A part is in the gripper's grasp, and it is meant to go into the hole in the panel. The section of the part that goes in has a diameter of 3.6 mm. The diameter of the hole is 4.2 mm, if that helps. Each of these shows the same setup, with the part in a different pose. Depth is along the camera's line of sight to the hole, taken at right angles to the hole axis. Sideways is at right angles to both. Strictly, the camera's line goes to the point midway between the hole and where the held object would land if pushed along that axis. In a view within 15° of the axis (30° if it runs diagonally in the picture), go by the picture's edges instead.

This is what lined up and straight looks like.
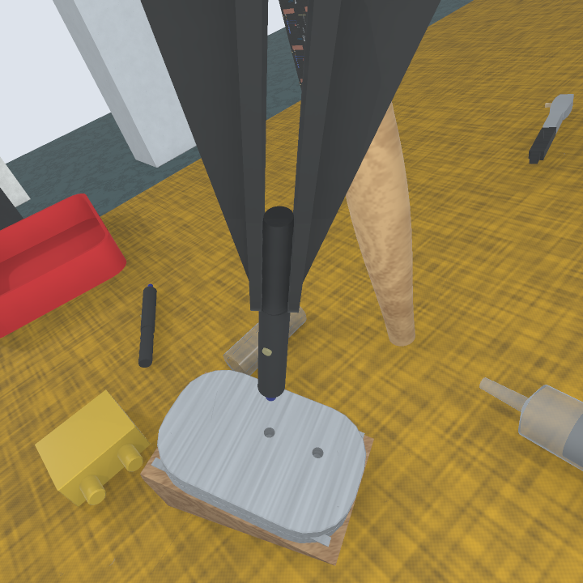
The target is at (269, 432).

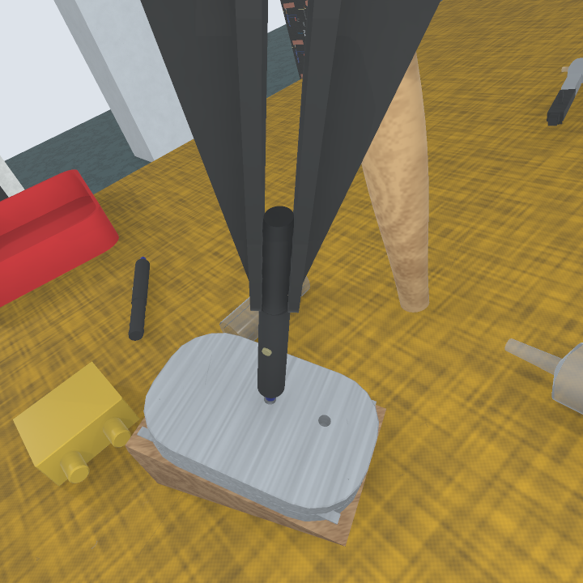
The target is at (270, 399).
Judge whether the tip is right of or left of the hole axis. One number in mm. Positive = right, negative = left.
0.2
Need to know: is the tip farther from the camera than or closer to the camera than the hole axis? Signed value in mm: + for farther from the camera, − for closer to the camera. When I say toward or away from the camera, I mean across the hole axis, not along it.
0.0
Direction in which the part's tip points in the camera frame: [-0.06, 0.67, 0.74]
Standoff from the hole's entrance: 1.5 mm

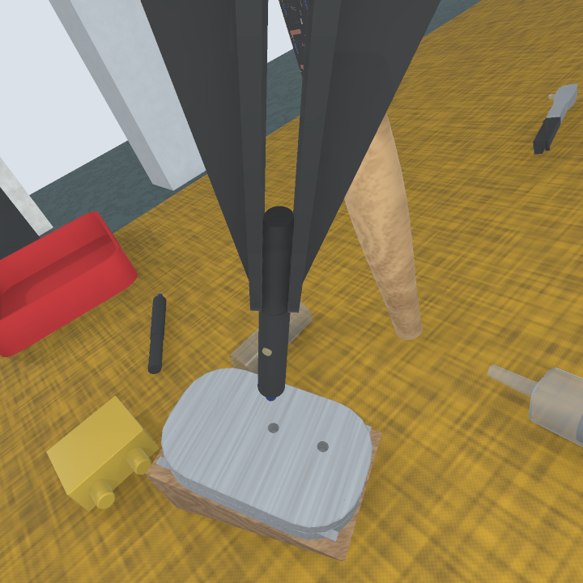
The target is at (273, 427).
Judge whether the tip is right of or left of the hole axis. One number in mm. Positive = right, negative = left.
-0.1
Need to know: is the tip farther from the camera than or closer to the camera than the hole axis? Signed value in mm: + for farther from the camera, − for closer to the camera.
-1.2
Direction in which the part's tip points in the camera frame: [-0.06, 0.67, 0.74]
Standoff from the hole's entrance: 23.5 mm

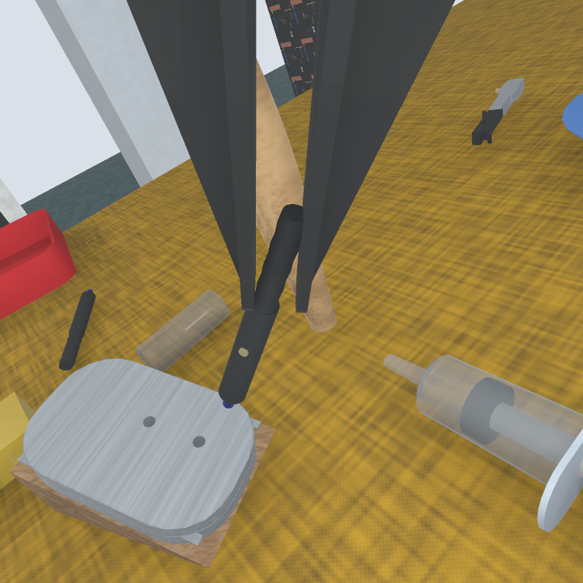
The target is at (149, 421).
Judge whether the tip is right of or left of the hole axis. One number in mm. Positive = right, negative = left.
25.7
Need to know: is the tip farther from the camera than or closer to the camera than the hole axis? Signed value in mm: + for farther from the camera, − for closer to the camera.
-11.0
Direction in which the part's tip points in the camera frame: [-0.29, 0.70, 0.65]
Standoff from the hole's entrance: 11.4 mm

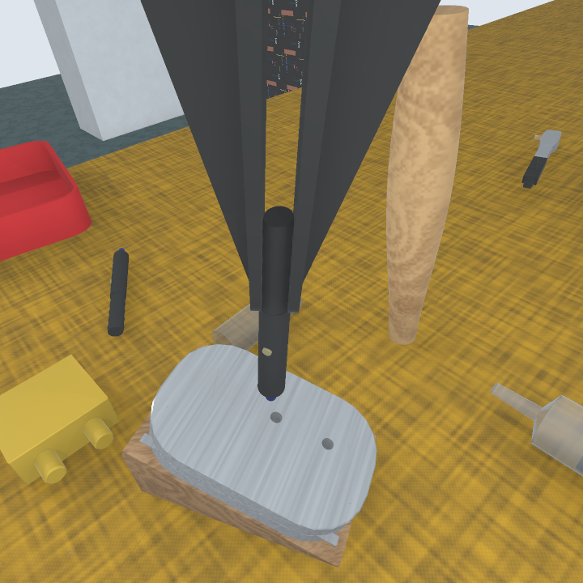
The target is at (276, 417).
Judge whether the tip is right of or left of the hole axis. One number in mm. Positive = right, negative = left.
-4.6
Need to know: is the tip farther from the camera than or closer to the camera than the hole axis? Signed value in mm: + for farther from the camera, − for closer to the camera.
1.8
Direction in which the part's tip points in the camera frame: [-0.06, 0.67, 0.74]
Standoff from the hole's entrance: 7.4 mm

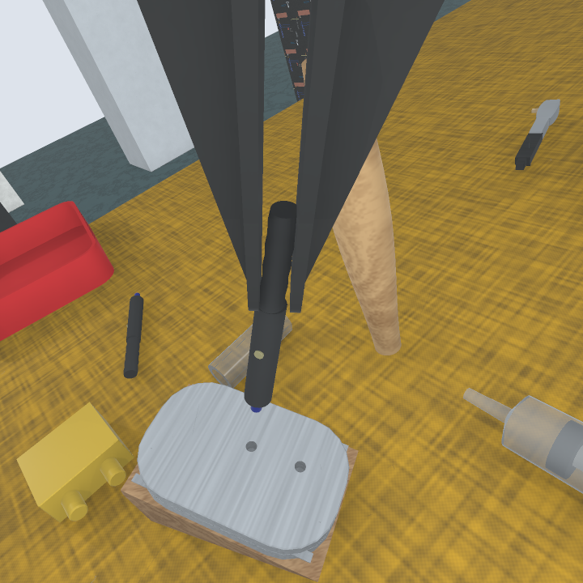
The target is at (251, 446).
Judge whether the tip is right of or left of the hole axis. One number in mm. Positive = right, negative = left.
1.8
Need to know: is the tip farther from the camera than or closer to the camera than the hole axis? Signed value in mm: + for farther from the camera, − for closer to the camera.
-0.2
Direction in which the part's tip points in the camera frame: [-0.13, 0.73, 0.67]
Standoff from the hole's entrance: 29.1 mm

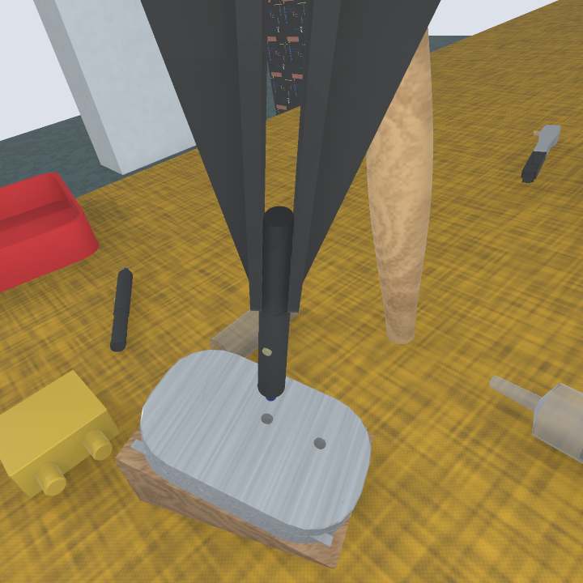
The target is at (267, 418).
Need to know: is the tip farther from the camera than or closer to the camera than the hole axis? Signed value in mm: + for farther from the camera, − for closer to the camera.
3.5
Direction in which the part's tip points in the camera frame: [-0.06, 0.67, 0.74]
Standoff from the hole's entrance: 8.1 mm

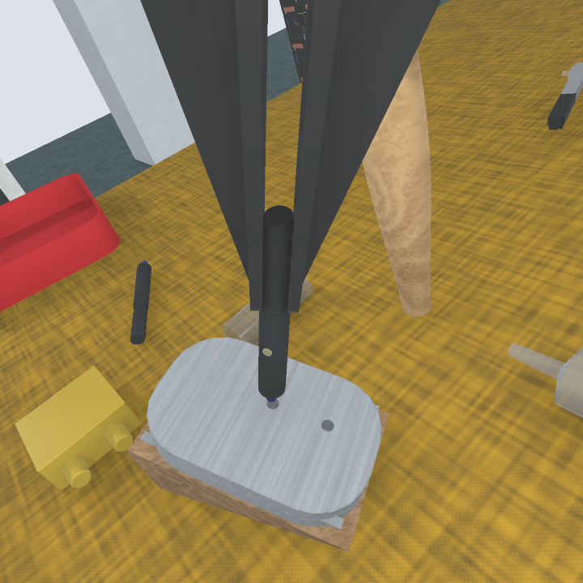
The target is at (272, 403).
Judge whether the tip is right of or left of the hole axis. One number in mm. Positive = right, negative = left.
-0.6
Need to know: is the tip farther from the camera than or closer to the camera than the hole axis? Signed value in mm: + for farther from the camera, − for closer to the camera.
0.8
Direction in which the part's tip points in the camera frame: [-0.05, 0.68, 0.74]
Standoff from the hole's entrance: 2.5 mm
